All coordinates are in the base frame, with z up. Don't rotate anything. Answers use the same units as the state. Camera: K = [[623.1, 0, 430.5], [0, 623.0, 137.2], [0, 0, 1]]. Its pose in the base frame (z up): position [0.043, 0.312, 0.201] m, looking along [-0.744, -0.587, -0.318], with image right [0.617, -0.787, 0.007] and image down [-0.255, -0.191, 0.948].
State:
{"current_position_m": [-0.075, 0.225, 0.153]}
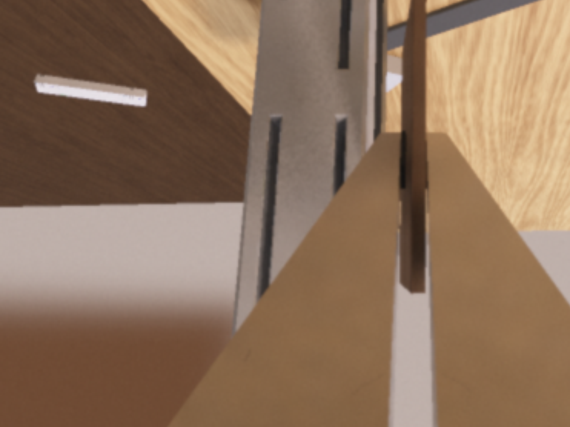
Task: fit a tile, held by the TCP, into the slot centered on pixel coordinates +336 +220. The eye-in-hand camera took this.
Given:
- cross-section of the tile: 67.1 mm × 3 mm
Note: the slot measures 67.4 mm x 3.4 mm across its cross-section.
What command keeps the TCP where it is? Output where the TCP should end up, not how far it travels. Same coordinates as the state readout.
[-0.075, 0.225, 0.153]
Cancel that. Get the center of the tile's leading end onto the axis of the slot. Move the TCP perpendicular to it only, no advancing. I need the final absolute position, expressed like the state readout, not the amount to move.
[-0.087, 0.242, 0.167]
